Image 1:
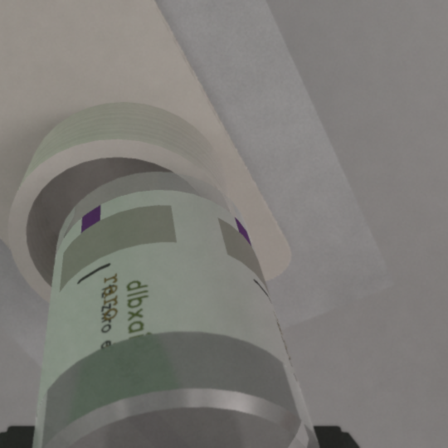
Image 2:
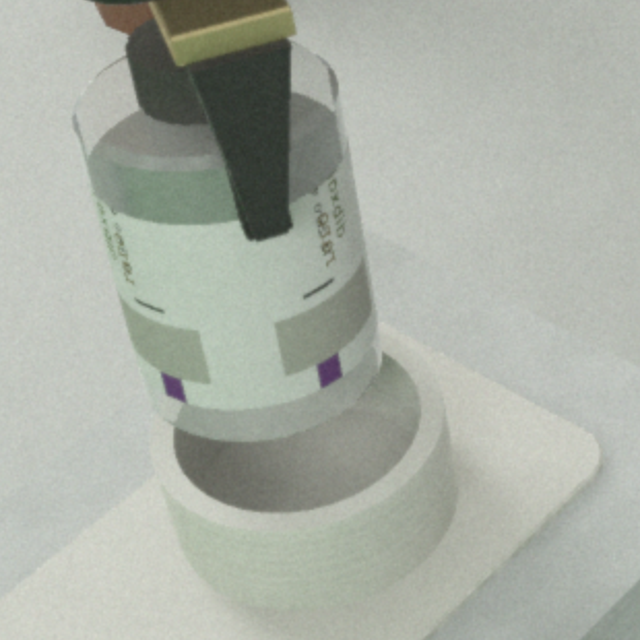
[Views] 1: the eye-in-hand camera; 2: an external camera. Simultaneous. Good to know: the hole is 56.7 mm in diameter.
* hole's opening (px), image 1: (121, 243)
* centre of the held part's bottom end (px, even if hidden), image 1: (153, 251)
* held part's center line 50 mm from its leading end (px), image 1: (168, 393)
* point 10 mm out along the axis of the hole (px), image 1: (119, 262)
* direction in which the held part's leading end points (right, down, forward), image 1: [-0.09, -0.57, 0.82]
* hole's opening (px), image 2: (297, 421)
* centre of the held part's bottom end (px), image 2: (265, 371)
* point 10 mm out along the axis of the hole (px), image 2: (289, 390)
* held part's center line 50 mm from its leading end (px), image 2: (225, 186)
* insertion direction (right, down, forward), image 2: [0.02, 0.68, 0.73]
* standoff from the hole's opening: 9 mm
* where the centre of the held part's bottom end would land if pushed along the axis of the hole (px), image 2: (272, 397)
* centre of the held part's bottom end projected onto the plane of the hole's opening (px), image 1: (154, 234)
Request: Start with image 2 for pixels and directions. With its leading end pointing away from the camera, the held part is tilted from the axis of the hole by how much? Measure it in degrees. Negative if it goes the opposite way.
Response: -5
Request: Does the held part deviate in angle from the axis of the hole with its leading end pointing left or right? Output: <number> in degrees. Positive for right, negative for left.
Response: -2
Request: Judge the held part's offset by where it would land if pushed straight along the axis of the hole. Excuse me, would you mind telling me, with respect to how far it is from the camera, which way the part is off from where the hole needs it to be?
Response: Too far from the camera
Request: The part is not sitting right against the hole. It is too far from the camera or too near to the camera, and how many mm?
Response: Too far from the camera, by 10 mm.
